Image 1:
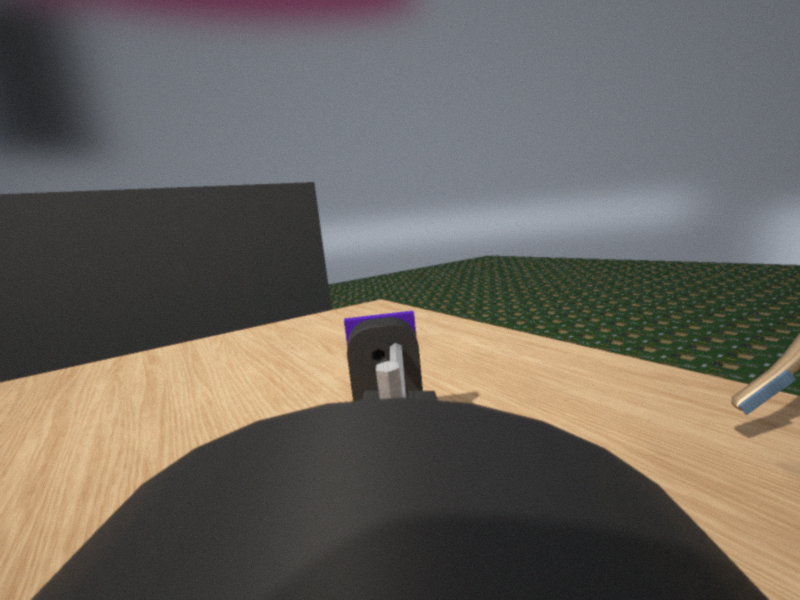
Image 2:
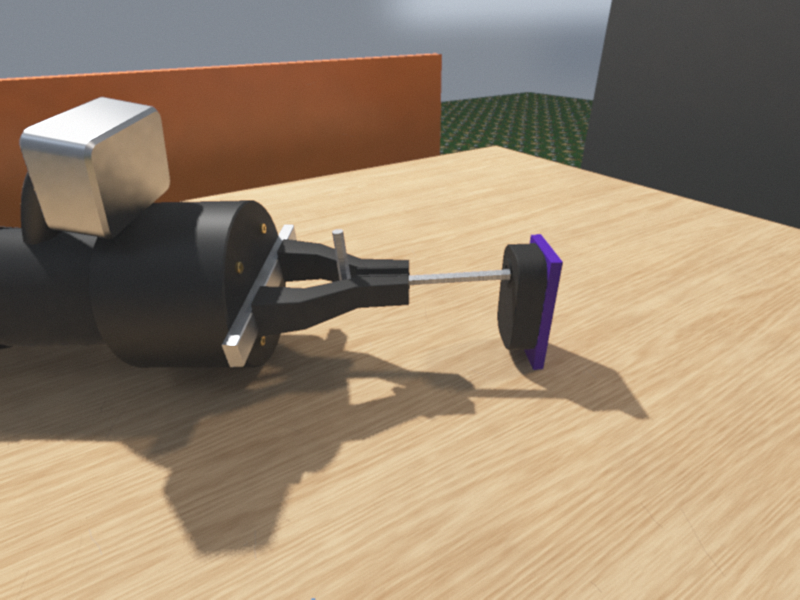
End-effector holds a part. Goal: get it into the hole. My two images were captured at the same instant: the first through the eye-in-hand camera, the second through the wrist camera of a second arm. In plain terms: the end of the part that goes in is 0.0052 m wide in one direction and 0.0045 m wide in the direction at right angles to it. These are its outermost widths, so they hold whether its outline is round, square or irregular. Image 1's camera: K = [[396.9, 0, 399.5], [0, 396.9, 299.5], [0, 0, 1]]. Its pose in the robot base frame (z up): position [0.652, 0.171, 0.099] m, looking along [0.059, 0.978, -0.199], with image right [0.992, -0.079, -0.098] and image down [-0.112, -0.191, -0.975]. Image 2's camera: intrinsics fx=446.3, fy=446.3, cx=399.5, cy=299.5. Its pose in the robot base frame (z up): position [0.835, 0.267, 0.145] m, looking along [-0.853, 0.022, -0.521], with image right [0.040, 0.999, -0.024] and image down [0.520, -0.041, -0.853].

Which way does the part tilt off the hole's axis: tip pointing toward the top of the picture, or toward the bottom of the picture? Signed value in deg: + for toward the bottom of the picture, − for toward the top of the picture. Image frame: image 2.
-1

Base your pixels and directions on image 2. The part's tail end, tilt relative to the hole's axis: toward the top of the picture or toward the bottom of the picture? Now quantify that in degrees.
1° down

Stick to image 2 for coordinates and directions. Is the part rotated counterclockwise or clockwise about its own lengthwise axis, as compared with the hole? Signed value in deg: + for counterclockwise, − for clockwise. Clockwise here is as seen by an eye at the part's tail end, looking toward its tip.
+1

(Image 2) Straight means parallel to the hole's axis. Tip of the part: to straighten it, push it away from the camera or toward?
Away

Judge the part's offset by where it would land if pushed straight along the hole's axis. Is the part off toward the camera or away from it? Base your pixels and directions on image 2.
toward
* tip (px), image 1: (396, 348)
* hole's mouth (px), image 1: (378, 355)
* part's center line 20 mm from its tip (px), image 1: (397, 370)
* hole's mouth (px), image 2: (506, 271)
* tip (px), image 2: (509, 274)
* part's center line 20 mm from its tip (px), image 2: (465, 277)
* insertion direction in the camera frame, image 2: [1.00, -0.04, 0.02]
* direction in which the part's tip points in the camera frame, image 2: [1.00, -0.06, -0.06]
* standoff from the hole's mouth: 0.3 mm
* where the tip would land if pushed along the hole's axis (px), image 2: (510, 274)
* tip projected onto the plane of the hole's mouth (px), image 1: (396, 348)
